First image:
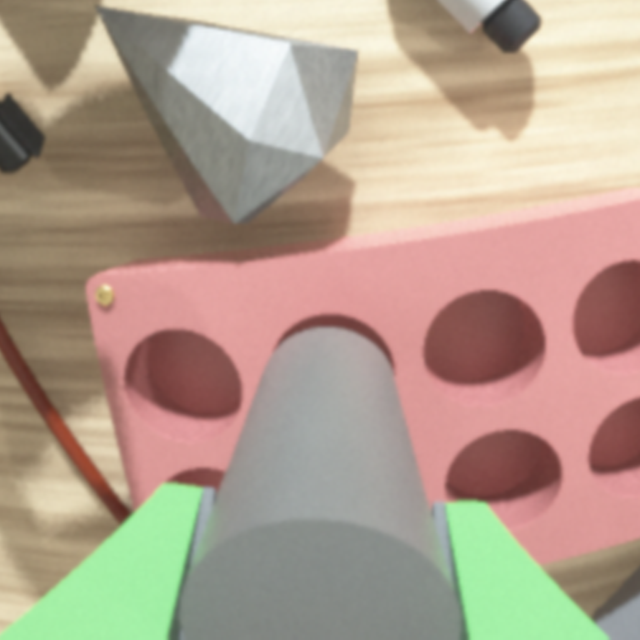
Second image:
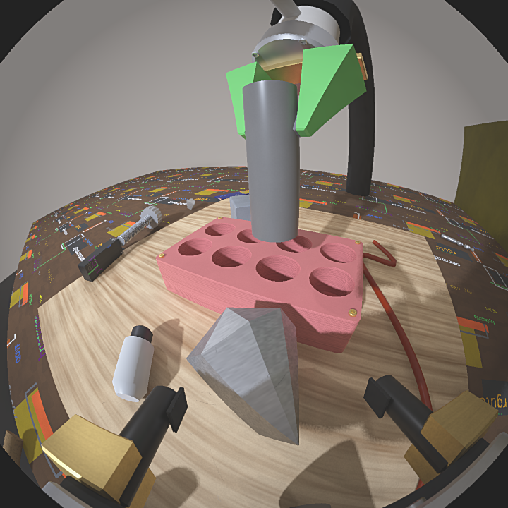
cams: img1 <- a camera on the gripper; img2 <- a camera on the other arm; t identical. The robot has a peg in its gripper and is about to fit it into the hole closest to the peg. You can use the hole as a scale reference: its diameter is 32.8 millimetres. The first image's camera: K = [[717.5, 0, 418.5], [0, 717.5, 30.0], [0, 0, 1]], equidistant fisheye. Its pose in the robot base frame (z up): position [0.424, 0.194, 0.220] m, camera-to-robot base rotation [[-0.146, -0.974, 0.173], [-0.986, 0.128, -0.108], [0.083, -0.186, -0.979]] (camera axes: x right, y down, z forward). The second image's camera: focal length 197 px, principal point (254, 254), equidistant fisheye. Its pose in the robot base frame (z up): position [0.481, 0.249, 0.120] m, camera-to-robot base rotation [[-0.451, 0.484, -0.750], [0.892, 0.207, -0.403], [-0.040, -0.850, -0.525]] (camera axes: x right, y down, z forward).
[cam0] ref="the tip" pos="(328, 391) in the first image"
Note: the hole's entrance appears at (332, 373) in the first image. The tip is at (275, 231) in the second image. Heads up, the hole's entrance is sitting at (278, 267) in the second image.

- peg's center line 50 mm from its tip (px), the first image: (324, 489)
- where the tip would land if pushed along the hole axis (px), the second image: (274, 270)
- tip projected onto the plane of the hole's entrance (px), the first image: (333, 355)
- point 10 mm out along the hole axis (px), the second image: (278, 255)
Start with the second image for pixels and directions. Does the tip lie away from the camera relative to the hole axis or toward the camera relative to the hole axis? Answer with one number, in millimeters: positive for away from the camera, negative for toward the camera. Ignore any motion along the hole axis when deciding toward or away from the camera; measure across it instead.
-4.1
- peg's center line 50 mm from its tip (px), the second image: (273, 150)
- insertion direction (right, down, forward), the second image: [0.04, 0.85, 0.52]
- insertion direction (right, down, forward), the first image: [-0.08, 0.19, 0.98]
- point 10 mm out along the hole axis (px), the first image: (330, 384)
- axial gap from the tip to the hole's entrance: 30.4 mm
